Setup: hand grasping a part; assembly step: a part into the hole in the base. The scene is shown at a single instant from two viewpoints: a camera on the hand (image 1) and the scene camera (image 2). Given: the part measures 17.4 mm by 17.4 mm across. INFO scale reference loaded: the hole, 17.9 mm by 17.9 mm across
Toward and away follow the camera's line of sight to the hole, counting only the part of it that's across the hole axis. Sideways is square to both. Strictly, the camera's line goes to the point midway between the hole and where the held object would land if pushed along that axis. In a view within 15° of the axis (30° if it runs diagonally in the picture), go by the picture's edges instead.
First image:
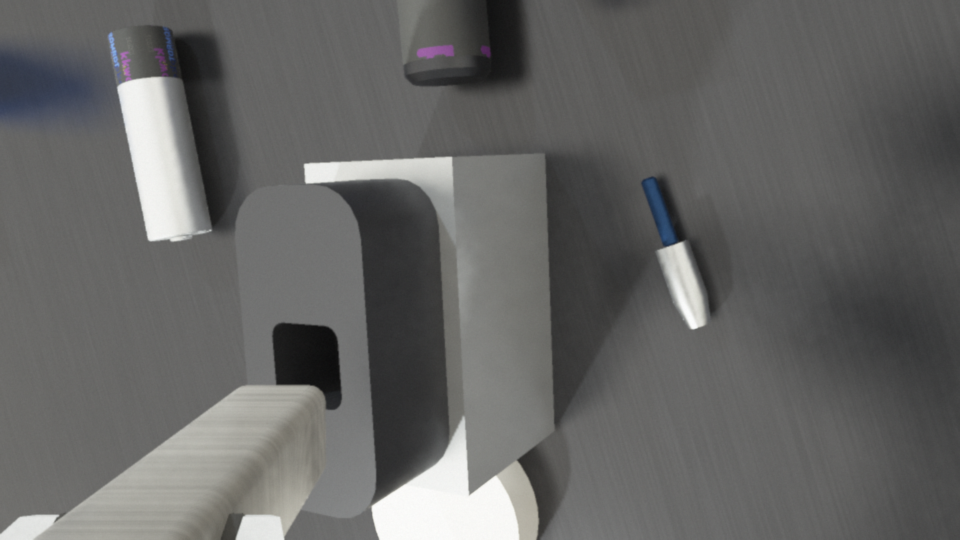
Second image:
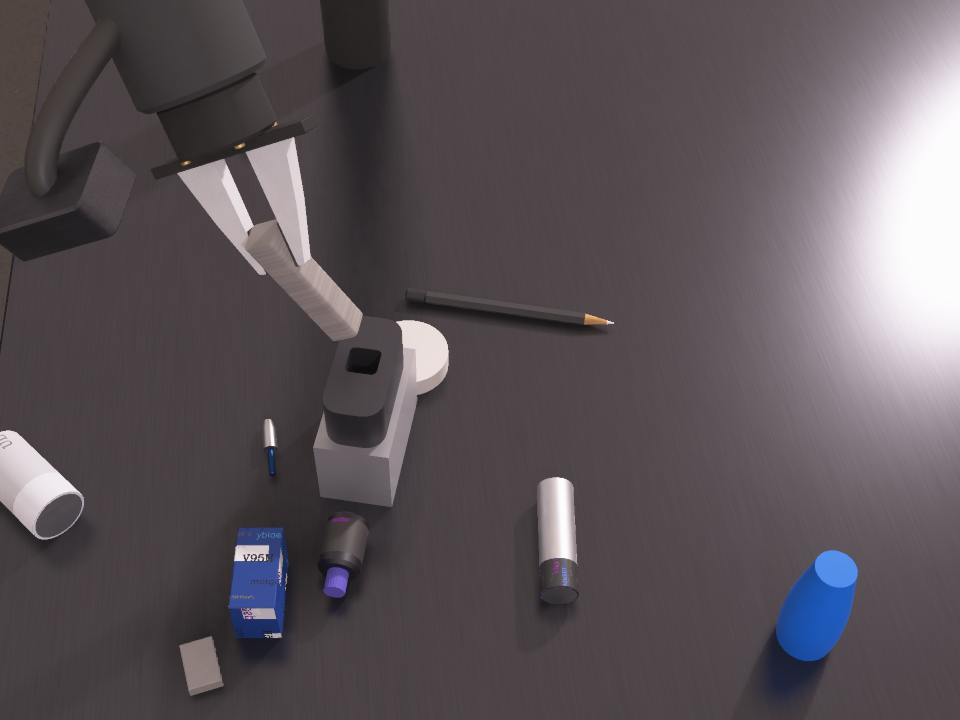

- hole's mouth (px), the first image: (306, 365)
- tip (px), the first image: (278, 432)
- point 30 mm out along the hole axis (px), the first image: (193, 406)
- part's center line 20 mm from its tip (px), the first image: (248, 465)
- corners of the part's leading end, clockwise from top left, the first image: (230, 385), (325, 385), (326, 478), (232, 478)
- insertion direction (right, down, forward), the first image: [0.48, -0.14, 0.86]
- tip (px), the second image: (347, 326)
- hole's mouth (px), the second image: (363, 360)
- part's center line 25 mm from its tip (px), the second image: (321, 298)
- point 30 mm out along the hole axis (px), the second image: (360, 325)
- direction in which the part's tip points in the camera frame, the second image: [0.47, 0.57, 0.67]
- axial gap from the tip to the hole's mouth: 19.2 mm
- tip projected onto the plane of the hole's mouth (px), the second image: (349, 349)
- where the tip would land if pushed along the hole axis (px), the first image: (344, 402)
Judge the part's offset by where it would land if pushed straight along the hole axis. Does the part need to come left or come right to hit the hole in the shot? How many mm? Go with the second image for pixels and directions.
Right, 7.0 mm
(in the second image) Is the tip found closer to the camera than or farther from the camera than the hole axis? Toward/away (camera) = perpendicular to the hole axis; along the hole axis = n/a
farther
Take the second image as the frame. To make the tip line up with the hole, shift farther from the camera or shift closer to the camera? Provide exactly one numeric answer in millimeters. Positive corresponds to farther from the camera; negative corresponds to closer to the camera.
-9.4
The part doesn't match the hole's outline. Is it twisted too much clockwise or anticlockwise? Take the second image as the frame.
clockwise
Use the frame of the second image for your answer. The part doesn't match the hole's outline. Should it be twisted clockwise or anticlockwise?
anticlockwise
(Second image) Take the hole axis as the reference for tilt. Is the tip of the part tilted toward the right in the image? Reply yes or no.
yes
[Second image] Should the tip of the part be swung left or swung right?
It should be swung left.
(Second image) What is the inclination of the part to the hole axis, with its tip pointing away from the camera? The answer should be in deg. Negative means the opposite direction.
-5
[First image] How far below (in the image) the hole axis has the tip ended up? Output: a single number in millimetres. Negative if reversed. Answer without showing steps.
10.0
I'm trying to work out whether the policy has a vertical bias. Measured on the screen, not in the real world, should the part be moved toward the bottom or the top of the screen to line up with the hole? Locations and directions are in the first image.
Top
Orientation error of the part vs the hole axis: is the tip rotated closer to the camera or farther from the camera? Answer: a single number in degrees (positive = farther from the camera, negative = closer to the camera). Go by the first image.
29
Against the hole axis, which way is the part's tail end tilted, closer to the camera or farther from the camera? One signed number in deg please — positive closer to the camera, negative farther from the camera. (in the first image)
29
